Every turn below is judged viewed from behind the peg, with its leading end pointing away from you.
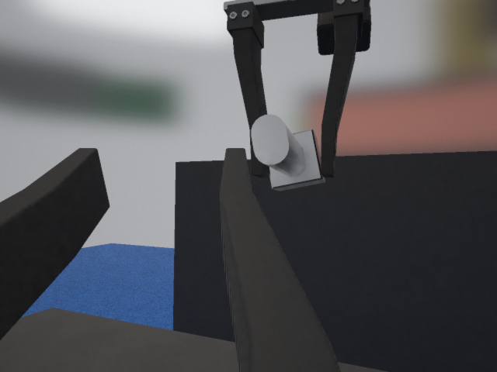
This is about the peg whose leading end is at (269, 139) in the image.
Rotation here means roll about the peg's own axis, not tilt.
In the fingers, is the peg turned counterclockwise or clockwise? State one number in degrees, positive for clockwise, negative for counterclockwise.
11
